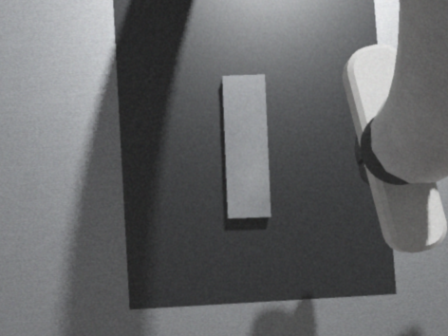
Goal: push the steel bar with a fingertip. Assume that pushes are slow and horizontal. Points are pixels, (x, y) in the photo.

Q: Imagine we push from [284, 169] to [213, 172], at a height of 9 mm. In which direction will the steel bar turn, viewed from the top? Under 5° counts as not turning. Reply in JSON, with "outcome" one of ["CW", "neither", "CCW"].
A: {"outcome": "CW"}
